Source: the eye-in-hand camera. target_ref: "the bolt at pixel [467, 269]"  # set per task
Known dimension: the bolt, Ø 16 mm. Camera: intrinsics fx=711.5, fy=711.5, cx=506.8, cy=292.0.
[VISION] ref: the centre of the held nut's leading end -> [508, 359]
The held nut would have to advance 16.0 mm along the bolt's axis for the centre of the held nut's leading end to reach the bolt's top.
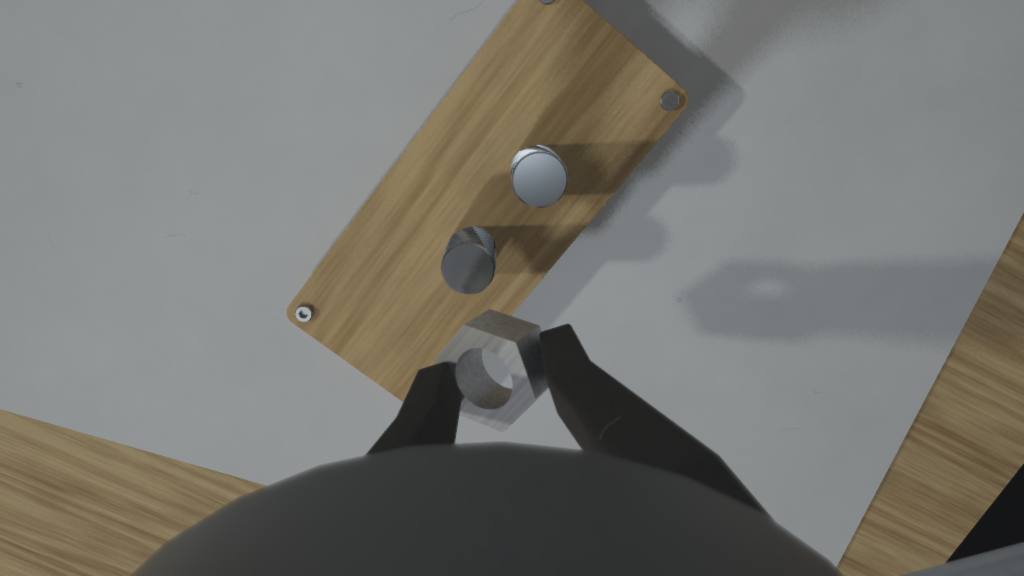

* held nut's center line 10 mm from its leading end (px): [490, 373]
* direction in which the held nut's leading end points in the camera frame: [0.47, -0.28, 0.84]
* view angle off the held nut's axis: 36 deg
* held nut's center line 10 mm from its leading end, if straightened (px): [508, 373]
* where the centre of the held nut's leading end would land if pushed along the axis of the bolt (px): [508, 340]

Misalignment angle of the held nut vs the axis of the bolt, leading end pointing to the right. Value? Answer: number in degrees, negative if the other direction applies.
28

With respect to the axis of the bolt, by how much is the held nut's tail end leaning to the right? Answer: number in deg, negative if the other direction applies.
-28

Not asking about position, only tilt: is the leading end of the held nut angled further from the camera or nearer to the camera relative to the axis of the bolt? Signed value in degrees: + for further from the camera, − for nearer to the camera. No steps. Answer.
-5

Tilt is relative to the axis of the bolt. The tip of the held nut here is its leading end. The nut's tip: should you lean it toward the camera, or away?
away

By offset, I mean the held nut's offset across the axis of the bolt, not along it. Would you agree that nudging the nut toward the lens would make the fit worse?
No

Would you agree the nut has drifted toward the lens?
No
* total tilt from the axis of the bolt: 28 deg
